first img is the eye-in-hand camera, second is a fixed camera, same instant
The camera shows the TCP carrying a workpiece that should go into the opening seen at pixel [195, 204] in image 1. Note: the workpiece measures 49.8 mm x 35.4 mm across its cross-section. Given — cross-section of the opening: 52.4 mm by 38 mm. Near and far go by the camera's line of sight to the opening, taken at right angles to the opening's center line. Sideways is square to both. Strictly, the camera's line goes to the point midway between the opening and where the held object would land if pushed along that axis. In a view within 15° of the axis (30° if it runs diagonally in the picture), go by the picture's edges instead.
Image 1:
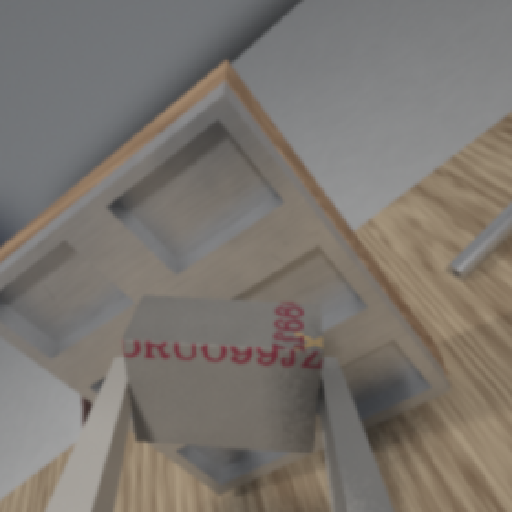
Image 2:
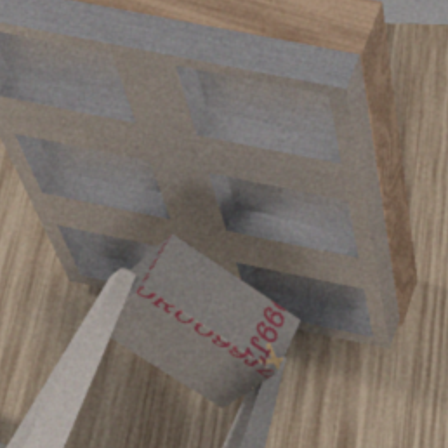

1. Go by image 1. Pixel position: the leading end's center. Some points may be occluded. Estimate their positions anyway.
(231, 350)
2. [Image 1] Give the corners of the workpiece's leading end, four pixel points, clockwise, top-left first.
(142, 294), (320, 303), (311, 400), (153, 390)
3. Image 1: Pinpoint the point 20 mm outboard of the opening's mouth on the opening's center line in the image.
(191, 233)
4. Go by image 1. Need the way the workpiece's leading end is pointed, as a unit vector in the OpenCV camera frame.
[0.09, -0.54, 0.84]
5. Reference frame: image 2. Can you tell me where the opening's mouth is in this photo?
(260, 115)
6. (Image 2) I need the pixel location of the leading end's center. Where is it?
(211, 297)
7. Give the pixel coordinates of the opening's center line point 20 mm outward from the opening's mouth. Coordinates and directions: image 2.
(240, 162)
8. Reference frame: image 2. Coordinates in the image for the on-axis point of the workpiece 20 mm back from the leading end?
(187, 345)
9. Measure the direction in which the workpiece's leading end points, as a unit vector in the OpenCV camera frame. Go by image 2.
[0.23, -0.71, 0.66]
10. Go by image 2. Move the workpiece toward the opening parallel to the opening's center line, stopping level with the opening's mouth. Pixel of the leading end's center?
(271, 154)
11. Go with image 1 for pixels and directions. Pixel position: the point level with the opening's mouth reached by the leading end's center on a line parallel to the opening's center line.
(233, 244)
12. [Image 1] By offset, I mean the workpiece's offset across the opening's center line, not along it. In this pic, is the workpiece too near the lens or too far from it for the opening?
Too far
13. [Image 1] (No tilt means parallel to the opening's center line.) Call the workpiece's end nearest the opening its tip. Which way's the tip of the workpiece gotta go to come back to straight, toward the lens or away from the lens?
Toward
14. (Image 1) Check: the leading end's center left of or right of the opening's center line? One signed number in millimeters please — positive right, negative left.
15
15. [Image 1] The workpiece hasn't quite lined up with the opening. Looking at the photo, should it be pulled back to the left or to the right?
It should be pulled back to the left.
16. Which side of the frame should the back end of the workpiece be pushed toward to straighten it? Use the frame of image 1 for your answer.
Right
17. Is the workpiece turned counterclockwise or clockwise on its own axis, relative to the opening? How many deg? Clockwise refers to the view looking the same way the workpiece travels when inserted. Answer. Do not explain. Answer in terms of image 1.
Clockwise, 38°
